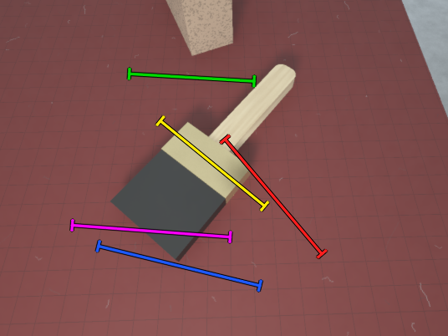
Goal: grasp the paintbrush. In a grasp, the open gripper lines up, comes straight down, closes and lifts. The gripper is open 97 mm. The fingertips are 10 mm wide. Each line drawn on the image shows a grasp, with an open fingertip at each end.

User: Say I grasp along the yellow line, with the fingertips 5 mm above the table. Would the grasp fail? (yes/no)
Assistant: no
